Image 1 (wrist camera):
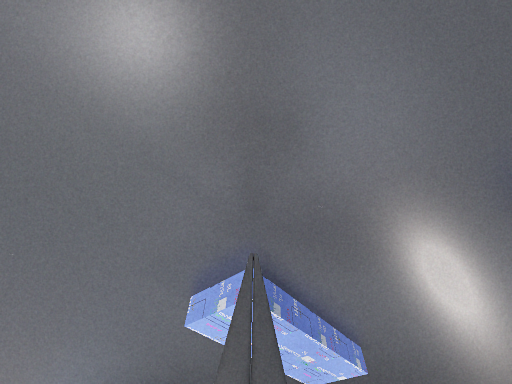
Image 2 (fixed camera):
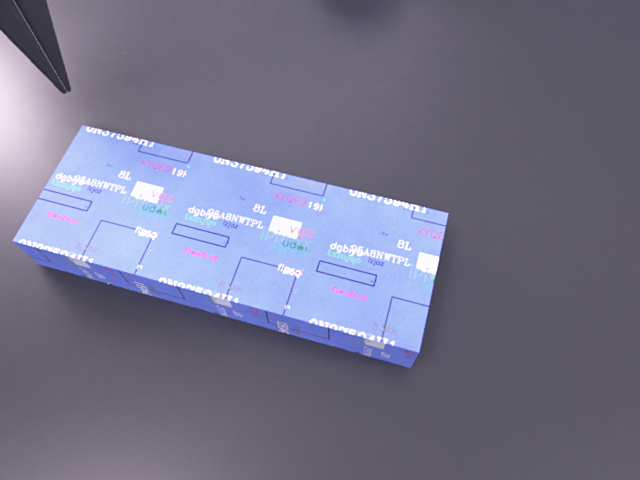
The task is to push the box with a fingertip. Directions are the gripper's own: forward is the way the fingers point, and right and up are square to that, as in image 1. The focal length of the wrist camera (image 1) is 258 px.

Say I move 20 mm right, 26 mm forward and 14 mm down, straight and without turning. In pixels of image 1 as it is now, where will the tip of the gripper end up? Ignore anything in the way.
(286, 236)

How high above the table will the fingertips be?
-12 mm

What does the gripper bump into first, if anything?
The table
